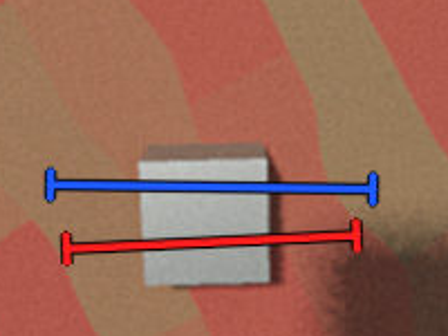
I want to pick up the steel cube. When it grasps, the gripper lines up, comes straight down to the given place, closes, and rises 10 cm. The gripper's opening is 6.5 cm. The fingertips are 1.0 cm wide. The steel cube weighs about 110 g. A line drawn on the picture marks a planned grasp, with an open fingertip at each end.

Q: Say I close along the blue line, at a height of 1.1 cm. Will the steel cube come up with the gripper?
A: Yes.
